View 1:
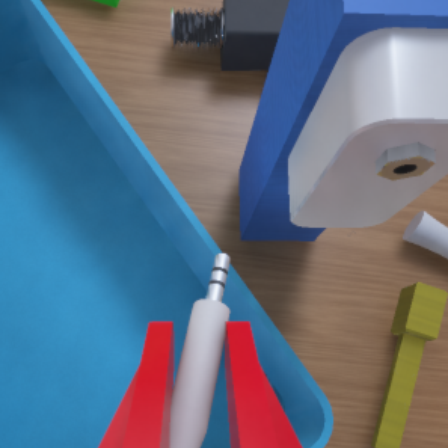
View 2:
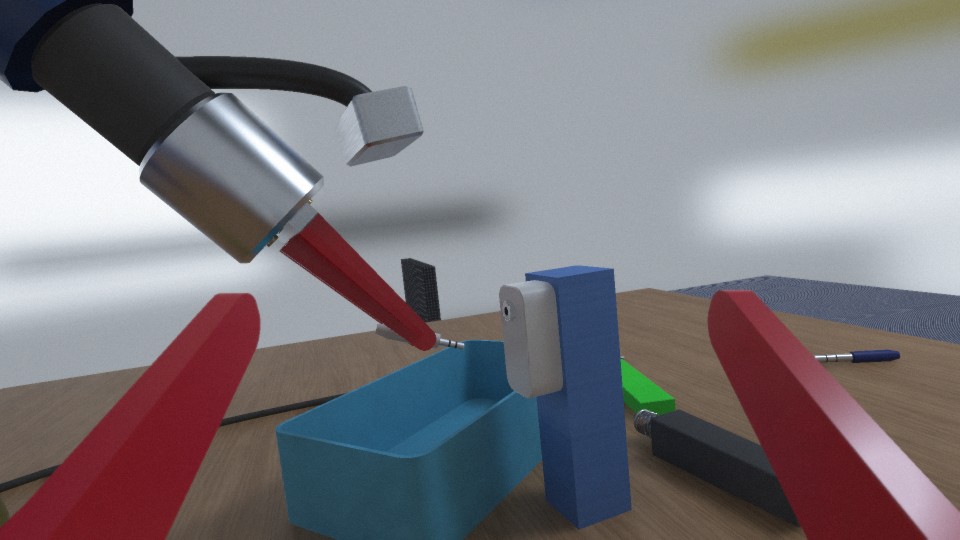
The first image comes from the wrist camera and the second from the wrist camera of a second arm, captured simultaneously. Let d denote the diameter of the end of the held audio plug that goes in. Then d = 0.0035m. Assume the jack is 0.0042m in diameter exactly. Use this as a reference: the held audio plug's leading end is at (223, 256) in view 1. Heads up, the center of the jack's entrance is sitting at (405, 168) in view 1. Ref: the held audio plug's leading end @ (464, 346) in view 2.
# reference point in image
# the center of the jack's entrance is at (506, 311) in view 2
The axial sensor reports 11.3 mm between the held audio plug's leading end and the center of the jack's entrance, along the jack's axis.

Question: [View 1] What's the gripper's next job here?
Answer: Swing the held audio plug's rear end 7° to the right and 23° away from the viewer, pivoting on its tip. Move the held audio plug 37.1 mm to the right and 11.5 mm toward the viewer. Then push it straight in.
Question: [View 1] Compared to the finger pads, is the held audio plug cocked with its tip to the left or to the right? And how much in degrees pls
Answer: 12° right
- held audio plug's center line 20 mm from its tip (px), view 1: (206, 334)
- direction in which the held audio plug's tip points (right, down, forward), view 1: [0.20, -0.85, 0.49]
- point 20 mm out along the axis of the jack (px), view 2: (467, 318)
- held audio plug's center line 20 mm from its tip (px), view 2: (427, 339)
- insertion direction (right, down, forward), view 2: [0.91, -0.13, 0.38]
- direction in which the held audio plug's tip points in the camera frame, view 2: [0.96, 0.22, 0.18]
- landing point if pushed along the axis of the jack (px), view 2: (483, 342)
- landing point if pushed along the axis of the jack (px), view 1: (222, 209)
